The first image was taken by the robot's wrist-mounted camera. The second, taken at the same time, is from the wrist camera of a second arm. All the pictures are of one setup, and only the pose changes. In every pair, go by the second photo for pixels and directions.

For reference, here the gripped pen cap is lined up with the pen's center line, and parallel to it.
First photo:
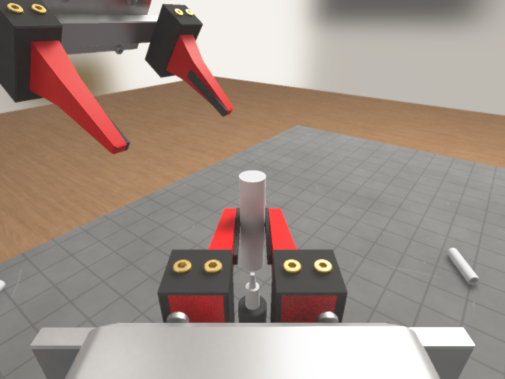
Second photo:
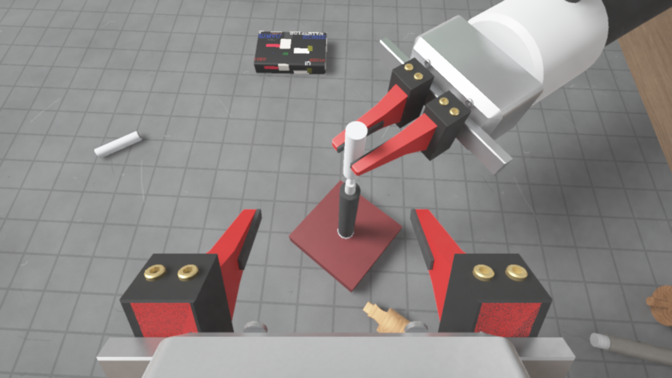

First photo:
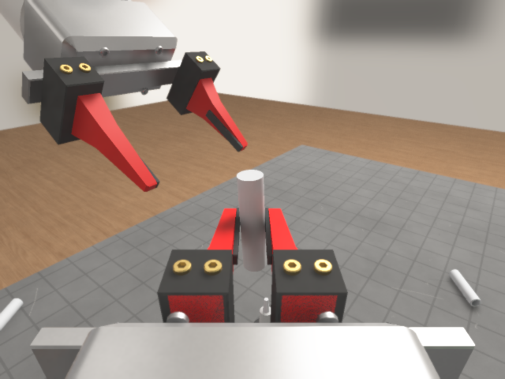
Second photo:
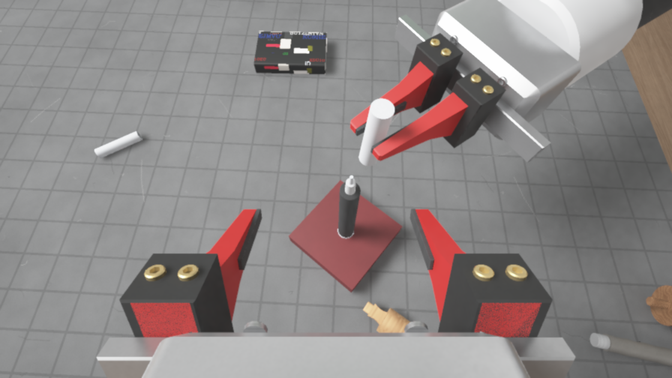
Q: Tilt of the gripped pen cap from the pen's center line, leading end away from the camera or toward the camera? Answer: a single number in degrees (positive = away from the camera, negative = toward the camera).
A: 1

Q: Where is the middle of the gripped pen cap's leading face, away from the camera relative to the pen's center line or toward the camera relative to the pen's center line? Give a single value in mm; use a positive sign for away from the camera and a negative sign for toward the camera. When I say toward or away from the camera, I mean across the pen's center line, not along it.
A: 0
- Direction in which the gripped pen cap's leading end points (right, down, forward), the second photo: [-0.05, 0.39, 0.92]
